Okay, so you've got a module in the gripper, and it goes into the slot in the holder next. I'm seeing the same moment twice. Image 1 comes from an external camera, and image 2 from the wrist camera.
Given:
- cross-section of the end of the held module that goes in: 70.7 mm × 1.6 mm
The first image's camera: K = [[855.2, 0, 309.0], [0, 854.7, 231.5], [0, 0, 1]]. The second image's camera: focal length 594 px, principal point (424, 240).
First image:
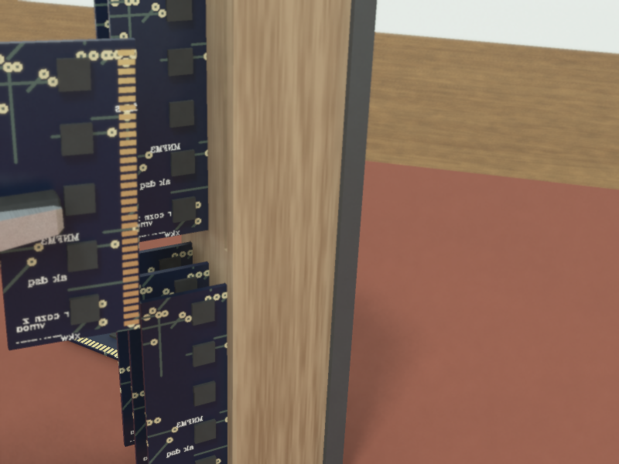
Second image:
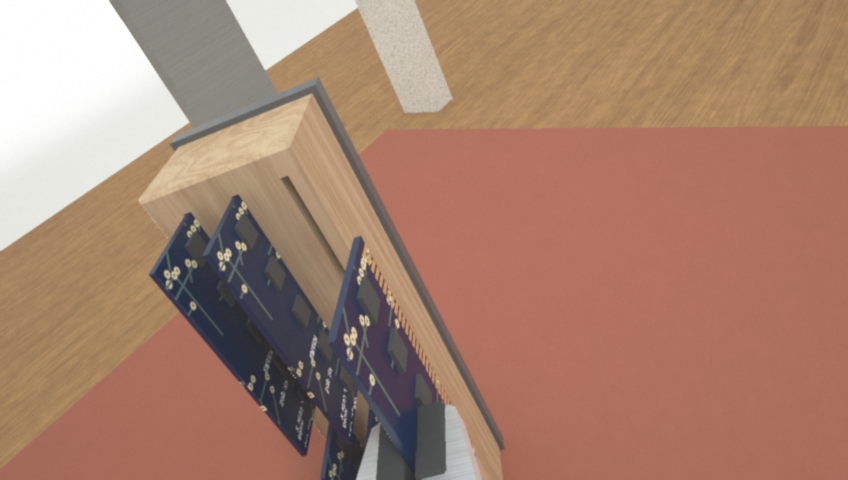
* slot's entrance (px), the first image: (225, 127)
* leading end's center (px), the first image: (137, 193)
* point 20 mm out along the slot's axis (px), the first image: (150, 137)
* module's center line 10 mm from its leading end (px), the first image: (93, 198)
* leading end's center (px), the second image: (422, 355)
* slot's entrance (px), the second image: (348, 282)
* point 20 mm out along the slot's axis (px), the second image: (339, 333)
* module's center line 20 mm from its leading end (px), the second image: (417, 424)
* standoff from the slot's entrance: 29.5 mm
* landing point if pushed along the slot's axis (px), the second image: (422, 276)
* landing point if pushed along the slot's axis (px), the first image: (256, 175)
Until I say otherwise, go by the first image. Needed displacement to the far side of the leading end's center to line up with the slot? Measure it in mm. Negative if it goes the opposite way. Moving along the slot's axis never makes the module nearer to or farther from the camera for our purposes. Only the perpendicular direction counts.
16.2
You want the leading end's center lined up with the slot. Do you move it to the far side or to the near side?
far side
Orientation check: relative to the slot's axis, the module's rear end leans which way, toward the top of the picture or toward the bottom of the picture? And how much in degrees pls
3° up
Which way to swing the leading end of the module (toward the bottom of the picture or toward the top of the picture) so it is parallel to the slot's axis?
up
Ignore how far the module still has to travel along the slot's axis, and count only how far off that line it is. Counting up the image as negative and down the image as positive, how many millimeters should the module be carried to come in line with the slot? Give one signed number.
-12.8 mm
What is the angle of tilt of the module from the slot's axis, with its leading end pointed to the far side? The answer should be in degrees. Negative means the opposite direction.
-1
